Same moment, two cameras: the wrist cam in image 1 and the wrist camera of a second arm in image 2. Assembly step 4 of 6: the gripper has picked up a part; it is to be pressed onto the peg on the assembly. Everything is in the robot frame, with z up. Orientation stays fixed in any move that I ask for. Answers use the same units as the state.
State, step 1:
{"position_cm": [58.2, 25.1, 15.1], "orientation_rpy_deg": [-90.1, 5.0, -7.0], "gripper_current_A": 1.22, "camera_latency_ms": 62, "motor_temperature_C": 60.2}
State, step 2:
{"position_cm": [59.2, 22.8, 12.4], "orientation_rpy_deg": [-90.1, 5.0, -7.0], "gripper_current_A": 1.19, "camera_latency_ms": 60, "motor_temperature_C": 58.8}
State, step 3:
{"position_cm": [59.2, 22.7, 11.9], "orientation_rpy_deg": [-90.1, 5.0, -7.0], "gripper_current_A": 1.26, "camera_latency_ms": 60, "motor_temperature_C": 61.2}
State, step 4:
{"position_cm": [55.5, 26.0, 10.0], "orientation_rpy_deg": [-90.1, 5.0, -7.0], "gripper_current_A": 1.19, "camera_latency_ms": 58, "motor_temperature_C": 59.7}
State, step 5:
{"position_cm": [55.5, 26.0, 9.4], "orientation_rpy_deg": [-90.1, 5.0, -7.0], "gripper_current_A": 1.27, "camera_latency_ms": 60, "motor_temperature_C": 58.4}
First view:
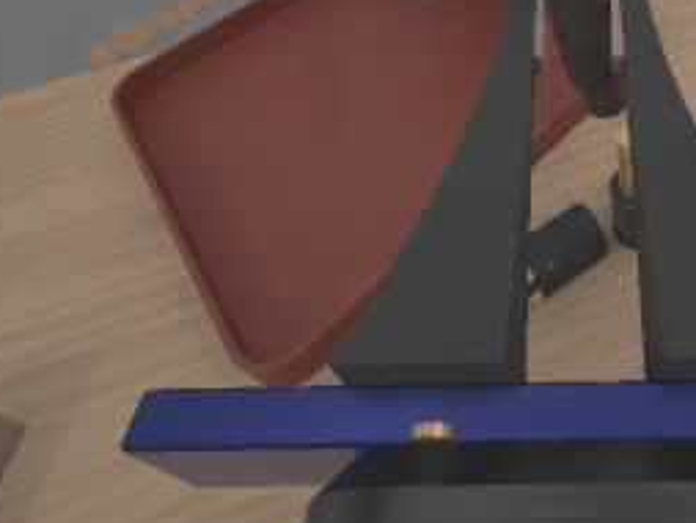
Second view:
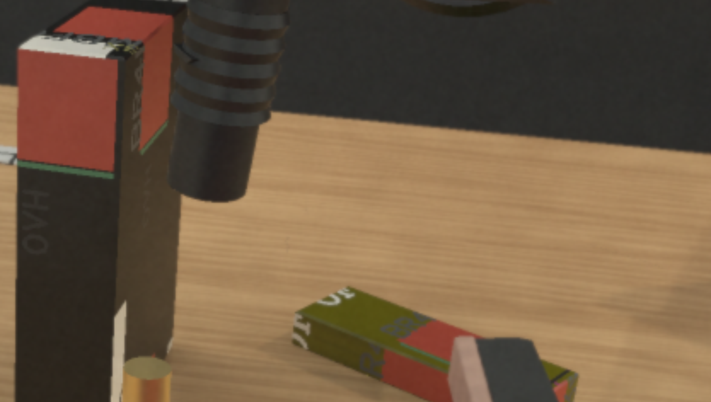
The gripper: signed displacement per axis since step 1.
[-2.7, 0.9, -5.7]

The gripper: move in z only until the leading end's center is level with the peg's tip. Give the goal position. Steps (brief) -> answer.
Now at [55.5, 26.0, 9.4]
Move by [0.0, 0.0, -2.9]
x: 55.5 + 0.0 = 55.5
y: 26.0 + 0.0 = 26.0
z: 9.4 - 2.9 = 6.5
So: [55.5, 26.0, 6.5]
